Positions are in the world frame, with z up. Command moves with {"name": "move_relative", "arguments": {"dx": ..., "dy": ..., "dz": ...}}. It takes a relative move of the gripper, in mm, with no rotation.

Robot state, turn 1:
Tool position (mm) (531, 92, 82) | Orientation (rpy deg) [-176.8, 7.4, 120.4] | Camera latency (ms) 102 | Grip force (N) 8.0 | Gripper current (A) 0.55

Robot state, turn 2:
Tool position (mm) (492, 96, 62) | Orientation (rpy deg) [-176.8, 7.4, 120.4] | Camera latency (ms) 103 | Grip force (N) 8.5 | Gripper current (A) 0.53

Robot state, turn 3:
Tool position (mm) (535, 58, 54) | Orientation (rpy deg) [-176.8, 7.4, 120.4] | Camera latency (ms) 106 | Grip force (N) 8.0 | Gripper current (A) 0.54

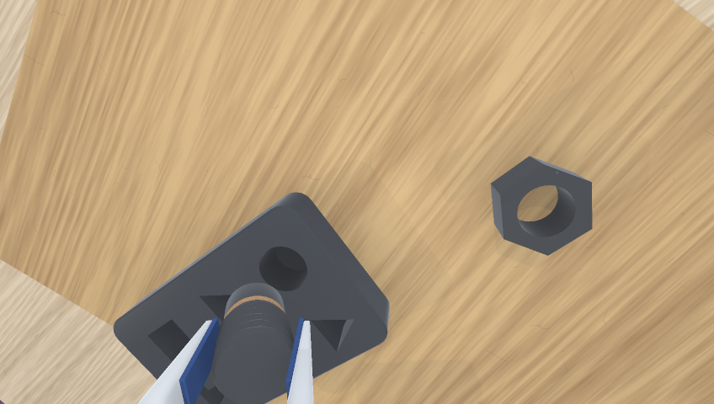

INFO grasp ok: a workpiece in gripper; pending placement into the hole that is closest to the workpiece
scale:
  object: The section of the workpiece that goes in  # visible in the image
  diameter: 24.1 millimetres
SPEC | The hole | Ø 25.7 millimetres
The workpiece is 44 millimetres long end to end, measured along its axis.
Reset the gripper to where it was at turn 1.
{"name": "move_relative", "arguments": {"dx": -4, "dy": 34, "dz": 28}}
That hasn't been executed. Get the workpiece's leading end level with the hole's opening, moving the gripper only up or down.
{"name": "move_relative", "arguments": {"dx": 0, "dy": 0, "dz": -33}}
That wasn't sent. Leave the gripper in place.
{"name": "move_relative", "arguments": {"dx": 0, "dy": 0, "dz": 0}}
